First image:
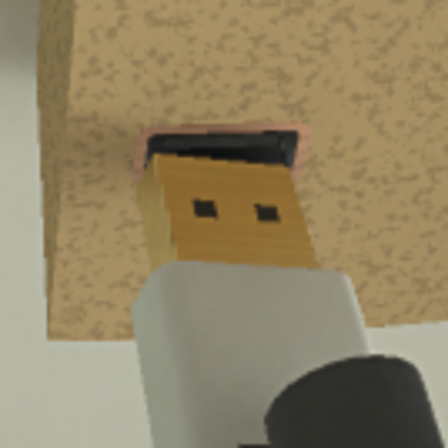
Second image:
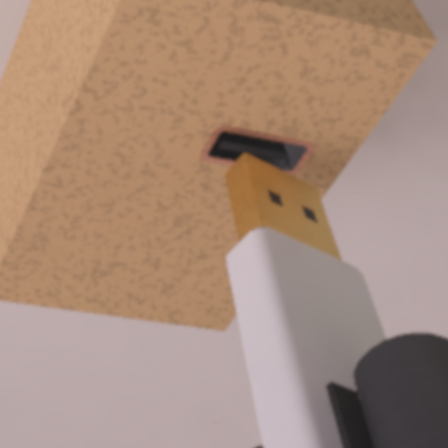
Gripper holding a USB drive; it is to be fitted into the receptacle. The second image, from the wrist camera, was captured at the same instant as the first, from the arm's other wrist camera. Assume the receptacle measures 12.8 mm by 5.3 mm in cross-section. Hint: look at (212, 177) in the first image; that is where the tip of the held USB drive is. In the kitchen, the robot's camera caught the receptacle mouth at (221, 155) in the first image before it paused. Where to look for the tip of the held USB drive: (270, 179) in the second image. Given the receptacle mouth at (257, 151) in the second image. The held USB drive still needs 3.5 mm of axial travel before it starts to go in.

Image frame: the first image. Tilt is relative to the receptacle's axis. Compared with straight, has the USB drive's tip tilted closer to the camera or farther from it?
Closer to the camera.

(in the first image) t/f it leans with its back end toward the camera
false

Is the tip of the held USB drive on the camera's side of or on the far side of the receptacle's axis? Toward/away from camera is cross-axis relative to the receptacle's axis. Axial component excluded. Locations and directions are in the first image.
camera's side

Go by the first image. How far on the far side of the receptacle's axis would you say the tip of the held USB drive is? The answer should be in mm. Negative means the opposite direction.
-1

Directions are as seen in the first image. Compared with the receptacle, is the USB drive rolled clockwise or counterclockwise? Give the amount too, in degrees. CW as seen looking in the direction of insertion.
14° clockwise

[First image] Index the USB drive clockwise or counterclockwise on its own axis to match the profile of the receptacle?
counterclockwise

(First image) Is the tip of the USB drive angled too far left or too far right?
Too far left

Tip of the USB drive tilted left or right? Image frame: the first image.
Left

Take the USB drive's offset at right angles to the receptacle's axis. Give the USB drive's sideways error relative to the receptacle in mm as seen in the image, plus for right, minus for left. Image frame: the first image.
-1 mm

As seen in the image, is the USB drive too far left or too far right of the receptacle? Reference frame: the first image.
Too far left
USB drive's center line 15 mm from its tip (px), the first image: (248, 323)
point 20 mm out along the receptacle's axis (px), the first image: (257, 336)
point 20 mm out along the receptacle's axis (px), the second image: (300, 303)
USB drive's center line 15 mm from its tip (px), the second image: (301, 288)
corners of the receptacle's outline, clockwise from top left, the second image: (221, 129), (309, 146), (291, 172), (205, 156)
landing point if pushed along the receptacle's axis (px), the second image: (263, 157)
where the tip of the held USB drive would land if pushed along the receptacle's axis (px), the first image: (207, 148)

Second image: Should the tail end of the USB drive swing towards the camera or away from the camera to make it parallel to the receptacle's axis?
away

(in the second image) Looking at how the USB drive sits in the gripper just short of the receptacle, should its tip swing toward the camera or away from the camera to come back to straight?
Its tip should swing 6° toward the camera.
